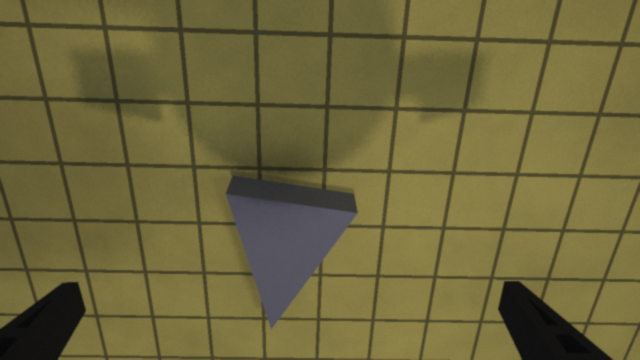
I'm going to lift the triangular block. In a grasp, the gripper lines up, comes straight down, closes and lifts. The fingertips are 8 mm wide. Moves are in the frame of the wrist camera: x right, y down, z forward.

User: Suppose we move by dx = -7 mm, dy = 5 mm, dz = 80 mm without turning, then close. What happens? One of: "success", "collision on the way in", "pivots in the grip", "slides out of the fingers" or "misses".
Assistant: misses
